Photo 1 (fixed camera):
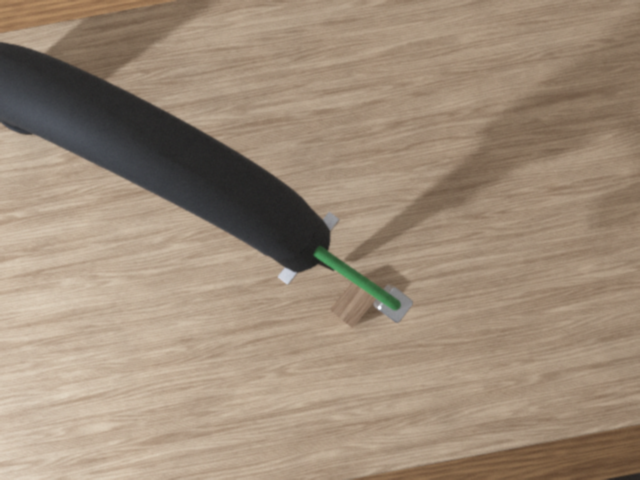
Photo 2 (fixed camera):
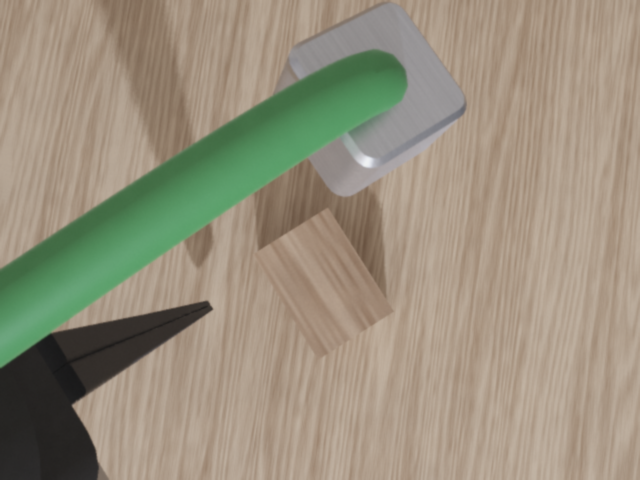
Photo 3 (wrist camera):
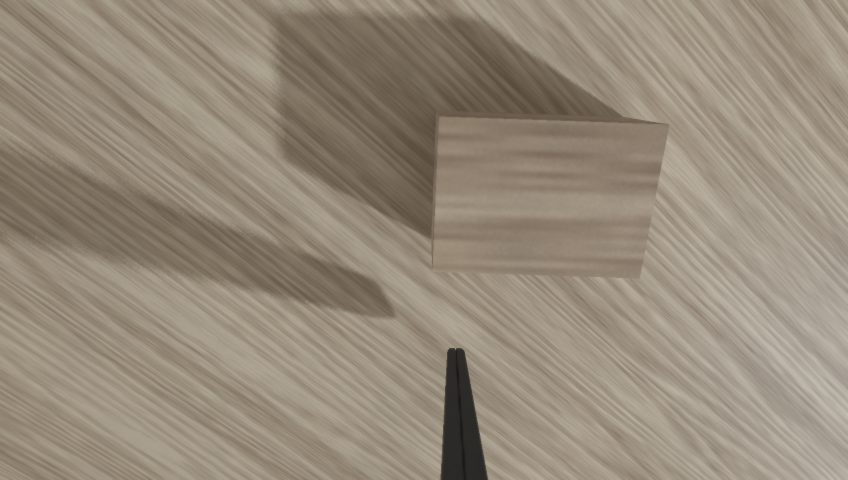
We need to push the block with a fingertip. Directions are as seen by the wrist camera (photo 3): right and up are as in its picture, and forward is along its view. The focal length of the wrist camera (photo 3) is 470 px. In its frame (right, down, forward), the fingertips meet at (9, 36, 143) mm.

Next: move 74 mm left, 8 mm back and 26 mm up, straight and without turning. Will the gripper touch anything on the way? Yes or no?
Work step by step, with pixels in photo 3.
Path of the gripper's tip: (454, 357) to (199, 274)
Height above the table: 14 mm to 14 mm
Nothing is in the way.
Answer: No

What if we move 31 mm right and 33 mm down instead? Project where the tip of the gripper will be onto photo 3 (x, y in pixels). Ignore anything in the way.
(557, 467)

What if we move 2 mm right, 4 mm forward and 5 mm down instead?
(458, 369)
